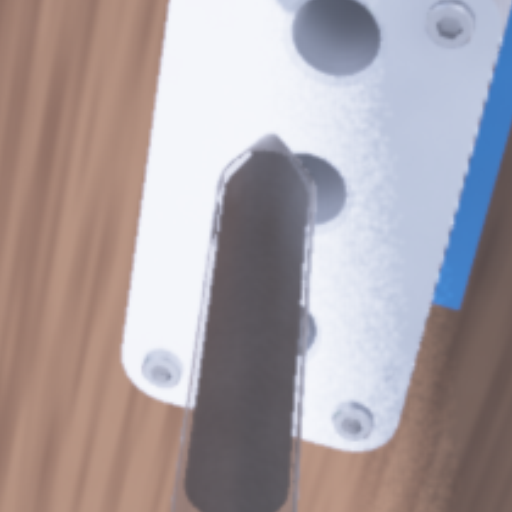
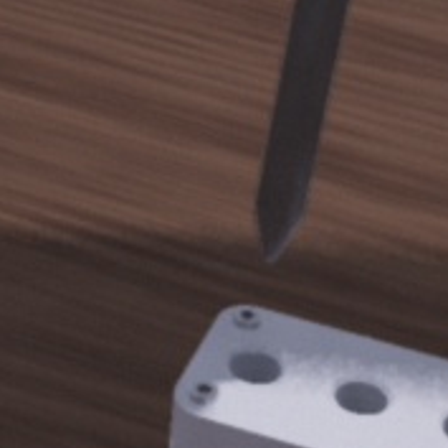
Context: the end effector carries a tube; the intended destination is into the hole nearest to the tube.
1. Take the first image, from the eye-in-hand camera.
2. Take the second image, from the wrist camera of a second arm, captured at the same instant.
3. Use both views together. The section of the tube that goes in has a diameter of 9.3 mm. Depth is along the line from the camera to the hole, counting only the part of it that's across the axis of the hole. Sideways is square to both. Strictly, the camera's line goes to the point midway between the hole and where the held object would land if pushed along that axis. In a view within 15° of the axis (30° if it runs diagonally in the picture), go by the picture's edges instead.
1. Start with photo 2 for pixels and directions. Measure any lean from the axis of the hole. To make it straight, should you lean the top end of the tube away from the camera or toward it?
toward
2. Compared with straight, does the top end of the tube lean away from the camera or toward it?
away
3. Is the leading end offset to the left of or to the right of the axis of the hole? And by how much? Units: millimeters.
Left, 0.2 mm
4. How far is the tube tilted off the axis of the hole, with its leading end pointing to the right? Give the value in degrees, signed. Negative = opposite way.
-3.9
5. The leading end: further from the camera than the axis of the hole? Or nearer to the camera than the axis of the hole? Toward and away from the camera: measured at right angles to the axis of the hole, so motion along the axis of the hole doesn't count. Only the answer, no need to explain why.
Nearer
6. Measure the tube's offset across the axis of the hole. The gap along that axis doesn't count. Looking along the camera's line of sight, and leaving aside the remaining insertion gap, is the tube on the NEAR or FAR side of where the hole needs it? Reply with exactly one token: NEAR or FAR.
NEAR
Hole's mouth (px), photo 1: (334,39)
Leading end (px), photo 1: (271,142)
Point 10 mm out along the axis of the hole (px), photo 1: (314,81)
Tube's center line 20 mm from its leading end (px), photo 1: (258,268)
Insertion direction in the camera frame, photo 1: [0.18, -0.55, 0.82]
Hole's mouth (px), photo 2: (255,364)
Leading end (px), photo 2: (268,259)
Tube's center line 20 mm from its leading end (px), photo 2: (292,145)
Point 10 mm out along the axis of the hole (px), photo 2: (261,319)
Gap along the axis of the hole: 23.3 mm
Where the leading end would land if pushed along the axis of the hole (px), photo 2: (254,369)
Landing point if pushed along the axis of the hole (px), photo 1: (321,36)
